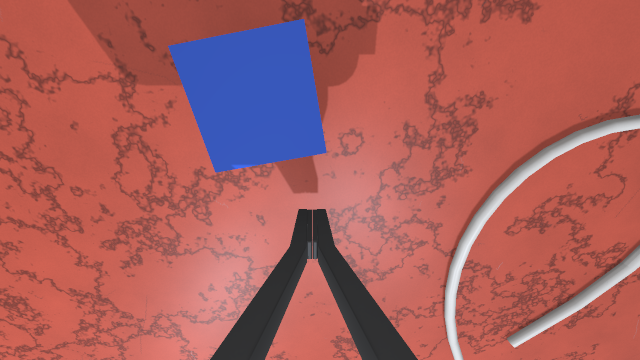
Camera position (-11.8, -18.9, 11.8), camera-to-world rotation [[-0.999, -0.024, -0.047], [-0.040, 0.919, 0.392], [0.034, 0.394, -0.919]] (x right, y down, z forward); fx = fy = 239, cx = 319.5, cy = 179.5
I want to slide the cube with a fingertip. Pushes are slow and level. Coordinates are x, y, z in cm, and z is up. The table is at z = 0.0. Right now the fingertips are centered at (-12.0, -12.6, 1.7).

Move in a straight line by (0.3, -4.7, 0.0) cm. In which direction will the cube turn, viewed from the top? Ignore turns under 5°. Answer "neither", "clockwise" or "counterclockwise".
counterclockwise
